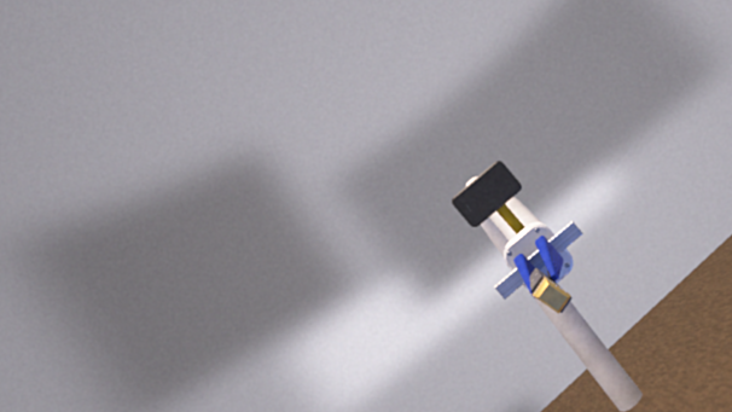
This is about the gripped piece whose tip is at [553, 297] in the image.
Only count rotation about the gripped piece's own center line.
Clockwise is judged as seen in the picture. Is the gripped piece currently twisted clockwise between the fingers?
no
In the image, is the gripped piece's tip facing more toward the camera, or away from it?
toward
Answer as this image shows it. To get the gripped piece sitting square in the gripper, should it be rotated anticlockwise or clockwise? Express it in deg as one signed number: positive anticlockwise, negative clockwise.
-15
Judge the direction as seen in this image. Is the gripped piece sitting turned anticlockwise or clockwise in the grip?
anticlockwise
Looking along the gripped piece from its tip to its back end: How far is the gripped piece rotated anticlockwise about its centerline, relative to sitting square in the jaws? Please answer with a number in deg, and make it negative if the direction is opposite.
15
